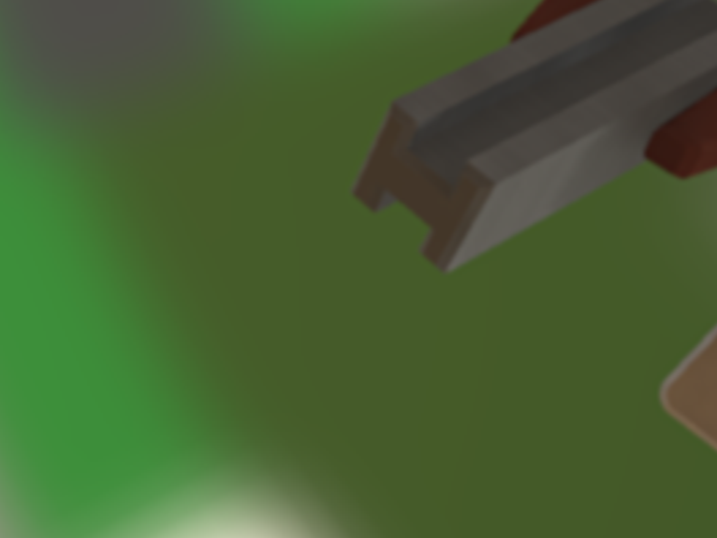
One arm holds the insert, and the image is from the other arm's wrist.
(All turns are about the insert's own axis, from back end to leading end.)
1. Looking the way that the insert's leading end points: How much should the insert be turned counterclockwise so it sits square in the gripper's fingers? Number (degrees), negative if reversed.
-3
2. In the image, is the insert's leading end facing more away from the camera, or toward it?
toward
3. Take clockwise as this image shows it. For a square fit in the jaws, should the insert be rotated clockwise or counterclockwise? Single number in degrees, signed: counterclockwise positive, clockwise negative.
3
